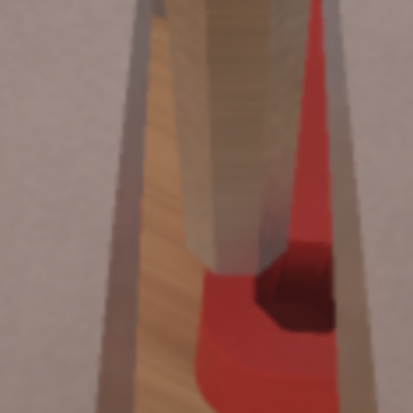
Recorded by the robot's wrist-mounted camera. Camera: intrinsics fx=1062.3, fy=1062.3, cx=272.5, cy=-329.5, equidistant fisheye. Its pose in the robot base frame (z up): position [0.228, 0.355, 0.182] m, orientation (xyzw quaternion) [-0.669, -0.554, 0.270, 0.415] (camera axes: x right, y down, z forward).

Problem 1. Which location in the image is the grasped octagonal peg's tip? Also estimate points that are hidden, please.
(236, 233)

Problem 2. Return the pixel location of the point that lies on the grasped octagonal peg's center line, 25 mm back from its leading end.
(236, 155)

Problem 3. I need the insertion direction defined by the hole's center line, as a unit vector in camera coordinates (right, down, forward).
[-0.10, 0.86, 0.51]

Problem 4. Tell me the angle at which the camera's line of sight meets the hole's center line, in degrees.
27

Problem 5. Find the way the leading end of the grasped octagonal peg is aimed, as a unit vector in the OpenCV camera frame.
[-0.03, 0.82, 0.58]

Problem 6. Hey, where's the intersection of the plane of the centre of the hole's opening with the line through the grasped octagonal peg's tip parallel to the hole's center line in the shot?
(231, 267)

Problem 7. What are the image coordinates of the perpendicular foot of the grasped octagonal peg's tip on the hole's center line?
(318, 252)

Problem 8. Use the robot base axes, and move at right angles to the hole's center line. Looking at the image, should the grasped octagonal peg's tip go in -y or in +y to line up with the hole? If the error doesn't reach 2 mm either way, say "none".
+y

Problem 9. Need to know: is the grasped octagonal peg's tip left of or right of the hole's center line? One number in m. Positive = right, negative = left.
-0.012

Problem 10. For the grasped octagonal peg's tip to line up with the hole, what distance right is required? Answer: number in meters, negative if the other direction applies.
+0.012

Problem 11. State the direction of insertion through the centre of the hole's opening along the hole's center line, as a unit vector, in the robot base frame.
[0.00, 0.00, -1.00]

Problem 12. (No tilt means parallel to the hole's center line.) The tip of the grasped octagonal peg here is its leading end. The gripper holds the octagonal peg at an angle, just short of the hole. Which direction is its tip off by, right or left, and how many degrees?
Right, 3 degrees

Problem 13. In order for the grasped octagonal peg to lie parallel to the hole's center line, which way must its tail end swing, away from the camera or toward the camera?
away

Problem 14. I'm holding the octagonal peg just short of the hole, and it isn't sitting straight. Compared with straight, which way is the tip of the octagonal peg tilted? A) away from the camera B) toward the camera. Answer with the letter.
A

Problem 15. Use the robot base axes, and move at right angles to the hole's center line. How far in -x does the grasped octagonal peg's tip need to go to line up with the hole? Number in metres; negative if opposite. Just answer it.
-0.006

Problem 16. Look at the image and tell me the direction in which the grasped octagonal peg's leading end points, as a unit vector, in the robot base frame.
[-0.06, 0.09, -0.99]

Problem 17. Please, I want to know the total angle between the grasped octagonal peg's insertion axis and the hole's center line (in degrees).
6
